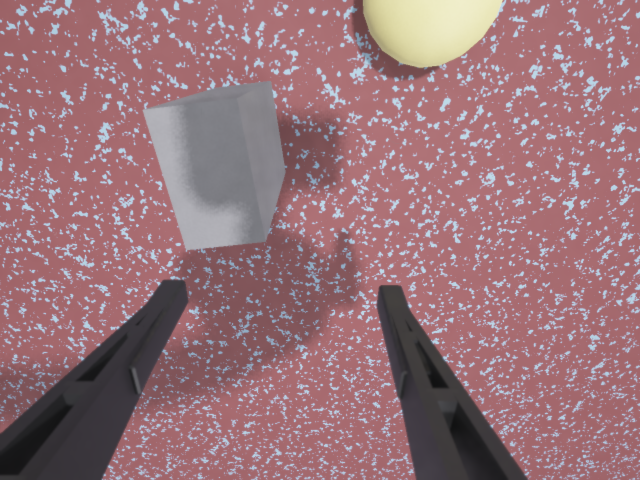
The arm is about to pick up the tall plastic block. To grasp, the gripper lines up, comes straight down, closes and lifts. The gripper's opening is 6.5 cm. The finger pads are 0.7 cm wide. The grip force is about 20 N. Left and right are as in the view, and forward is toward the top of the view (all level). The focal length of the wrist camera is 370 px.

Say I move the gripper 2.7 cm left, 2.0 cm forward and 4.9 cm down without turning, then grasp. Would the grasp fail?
No.

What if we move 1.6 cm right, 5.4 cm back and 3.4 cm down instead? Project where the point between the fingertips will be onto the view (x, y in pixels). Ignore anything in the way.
[325, 345]

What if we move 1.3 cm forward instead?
[281, 260]

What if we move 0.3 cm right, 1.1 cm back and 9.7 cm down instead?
[303, 214]

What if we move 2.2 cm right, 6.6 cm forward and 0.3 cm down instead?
[352, 84]
